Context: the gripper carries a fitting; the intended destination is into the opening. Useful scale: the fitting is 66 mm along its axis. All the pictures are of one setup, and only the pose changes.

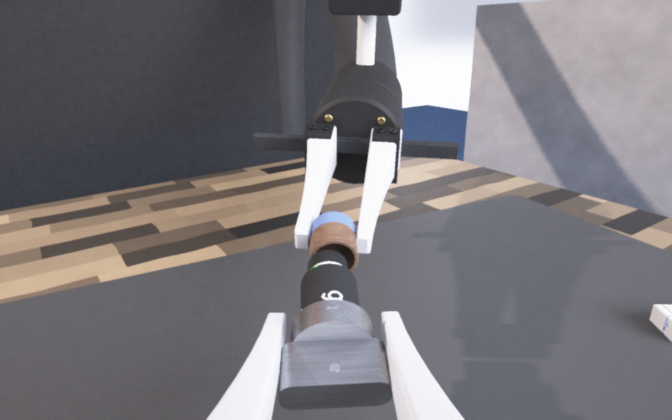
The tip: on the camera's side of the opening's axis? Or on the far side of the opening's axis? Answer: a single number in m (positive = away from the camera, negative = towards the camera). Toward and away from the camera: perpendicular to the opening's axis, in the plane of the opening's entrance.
-0.0002

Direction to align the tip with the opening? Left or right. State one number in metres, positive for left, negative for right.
-0.0031

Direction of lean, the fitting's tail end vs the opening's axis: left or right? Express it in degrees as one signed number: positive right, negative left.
1

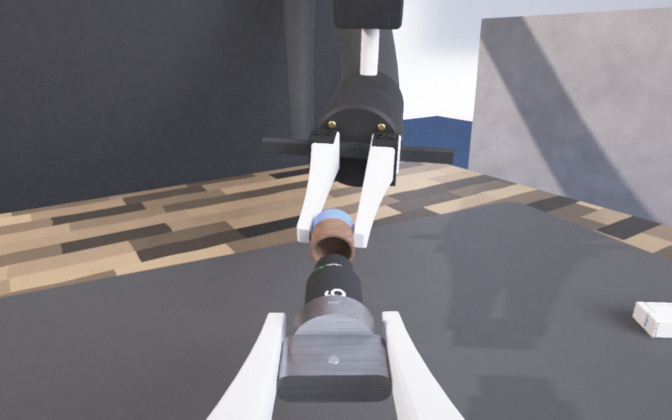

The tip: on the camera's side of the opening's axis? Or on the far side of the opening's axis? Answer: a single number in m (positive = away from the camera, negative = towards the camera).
-0.0054

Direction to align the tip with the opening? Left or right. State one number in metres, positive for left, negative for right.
0.0003

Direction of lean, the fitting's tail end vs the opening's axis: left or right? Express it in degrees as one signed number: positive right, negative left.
0

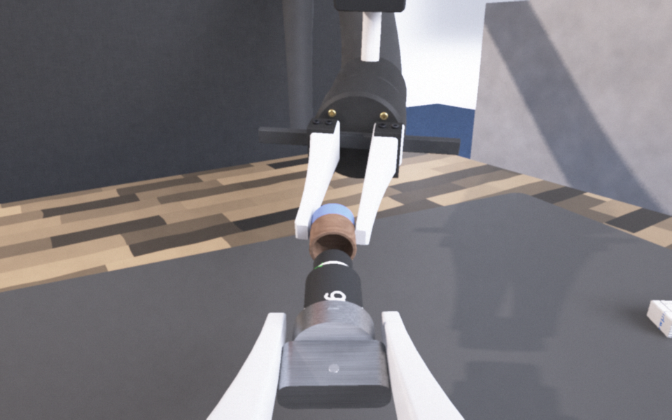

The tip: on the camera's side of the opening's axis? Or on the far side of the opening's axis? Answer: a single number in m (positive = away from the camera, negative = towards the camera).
0.0000

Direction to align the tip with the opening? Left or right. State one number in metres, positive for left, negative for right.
0.0000

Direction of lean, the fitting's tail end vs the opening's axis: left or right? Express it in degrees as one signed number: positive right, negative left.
0
